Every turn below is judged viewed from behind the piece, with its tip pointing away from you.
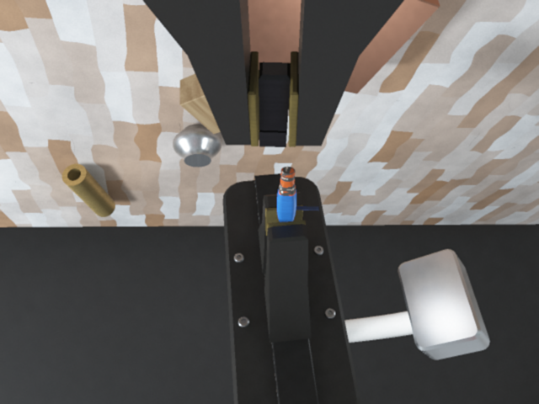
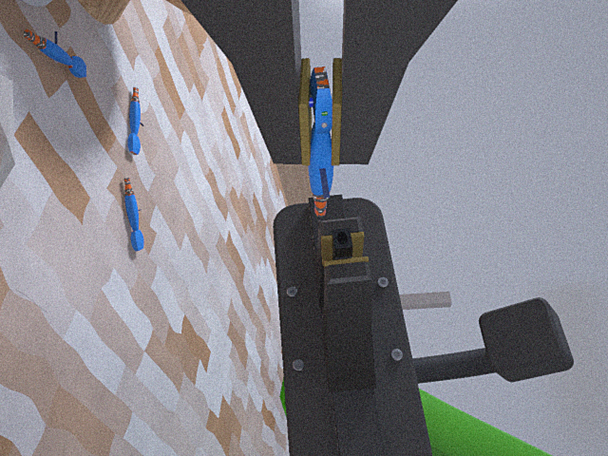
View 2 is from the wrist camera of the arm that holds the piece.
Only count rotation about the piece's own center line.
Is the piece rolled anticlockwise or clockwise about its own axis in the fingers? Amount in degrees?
Anticlockwise, 8 degrees
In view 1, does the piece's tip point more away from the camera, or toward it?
Toward
